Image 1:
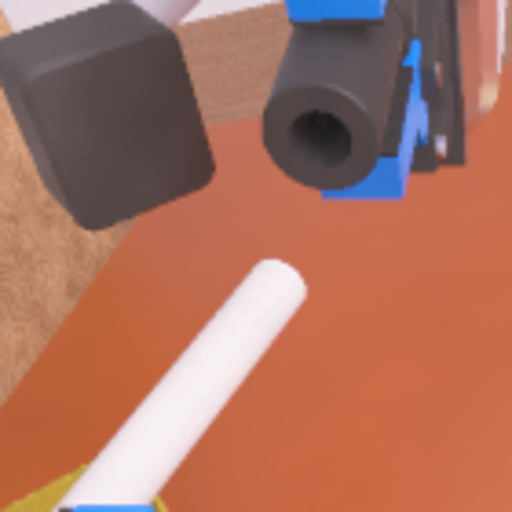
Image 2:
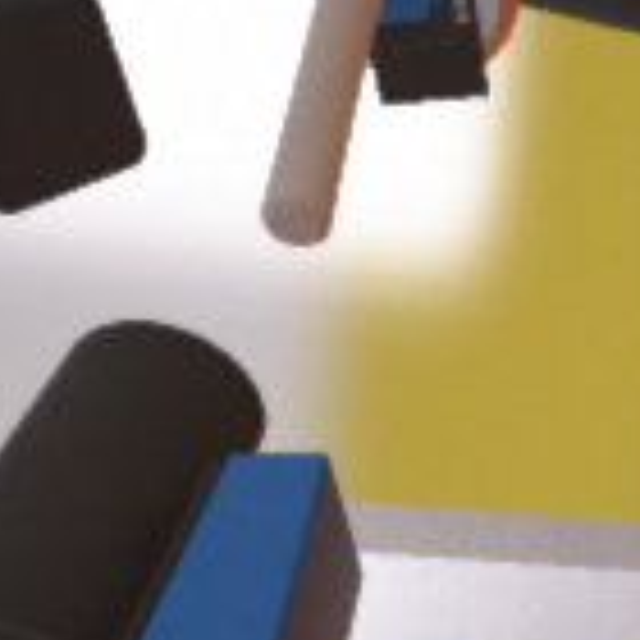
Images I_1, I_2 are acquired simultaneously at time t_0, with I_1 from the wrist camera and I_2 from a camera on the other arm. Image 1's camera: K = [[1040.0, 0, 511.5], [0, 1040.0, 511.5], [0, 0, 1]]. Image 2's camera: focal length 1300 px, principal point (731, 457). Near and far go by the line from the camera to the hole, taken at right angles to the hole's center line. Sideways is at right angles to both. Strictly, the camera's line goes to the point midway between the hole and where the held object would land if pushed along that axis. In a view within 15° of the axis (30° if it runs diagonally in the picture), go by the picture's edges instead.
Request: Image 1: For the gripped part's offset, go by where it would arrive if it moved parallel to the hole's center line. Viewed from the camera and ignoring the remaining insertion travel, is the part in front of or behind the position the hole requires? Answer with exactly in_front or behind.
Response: behind

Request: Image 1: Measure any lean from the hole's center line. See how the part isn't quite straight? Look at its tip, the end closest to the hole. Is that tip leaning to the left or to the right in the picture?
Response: Right

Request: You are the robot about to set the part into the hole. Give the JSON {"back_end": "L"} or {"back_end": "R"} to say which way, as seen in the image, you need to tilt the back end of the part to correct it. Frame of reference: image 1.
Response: {"back_end": "R"}

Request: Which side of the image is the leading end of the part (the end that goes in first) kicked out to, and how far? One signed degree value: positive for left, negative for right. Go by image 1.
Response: -16.4°
